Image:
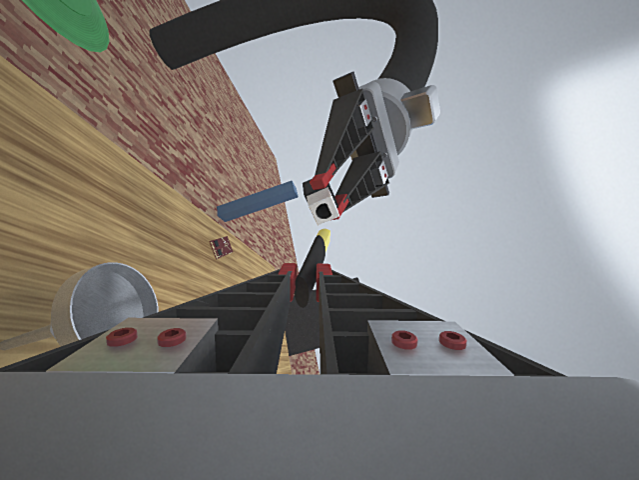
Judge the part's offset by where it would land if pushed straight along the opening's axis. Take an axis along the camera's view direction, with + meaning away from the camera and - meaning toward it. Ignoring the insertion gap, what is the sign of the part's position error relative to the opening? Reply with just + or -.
+
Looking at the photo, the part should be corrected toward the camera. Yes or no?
Yes
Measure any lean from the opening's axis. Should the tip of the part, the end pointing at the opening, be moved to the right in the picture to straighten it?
No
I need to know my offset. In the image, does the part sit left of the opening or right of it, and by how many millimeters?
Left of it, 2.6 mm
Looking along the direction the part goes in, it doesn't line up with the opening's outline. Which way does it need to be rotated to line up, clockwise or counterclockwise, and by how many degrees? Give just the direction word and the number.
counterclockwise 24
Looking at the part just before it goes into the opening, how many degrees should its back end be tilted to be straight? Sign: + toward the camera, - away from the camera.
+2°
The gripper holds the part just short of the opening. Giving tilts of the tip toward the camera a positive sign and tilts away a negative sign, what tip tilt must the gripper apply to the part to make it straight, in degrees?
-2°
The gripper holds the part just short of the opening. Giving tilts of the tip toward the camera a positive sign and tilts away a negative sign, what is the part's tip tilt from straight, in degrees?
+2°
